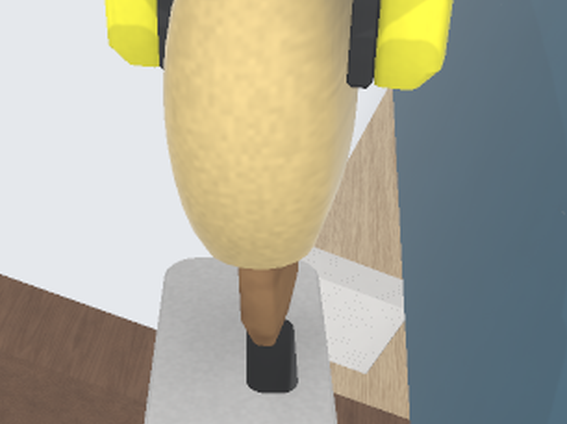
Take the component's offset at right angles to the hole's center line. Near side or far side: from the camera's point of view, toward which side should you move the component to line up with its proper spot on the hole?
Near side
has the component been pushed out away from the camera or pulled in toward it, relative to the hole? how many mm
pushed out away from the camera, 3 mm
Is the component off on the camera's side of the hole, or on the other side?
the other side
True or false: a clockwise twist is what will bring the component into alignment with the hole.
False
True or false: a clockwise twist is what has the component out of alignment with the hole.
True
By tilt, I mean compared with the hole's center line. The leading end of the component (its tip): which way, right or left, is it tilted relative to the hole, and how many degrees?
Right, 2.6°
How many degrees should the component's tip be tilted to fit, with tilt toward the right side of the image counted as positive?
-2.6°
